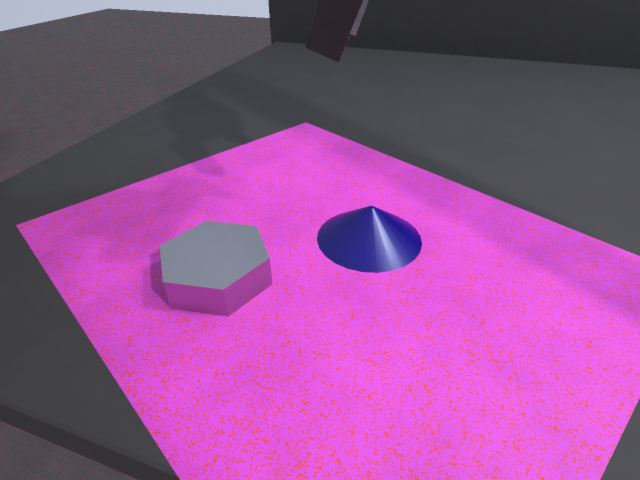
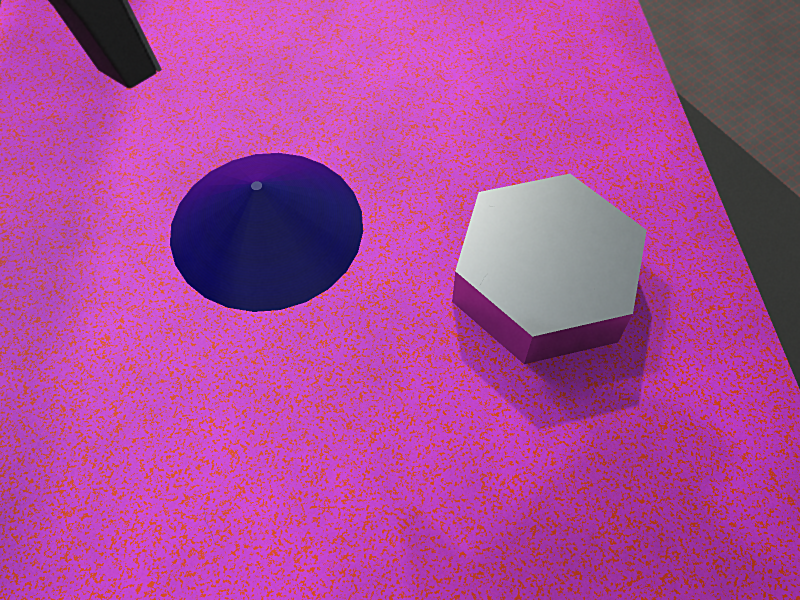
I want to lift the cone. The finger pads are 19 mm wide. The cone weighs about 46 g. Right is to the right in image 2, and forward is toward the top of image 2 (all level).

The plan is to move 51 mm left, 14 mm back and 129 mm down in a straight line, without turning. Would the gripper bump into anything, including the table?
Yes
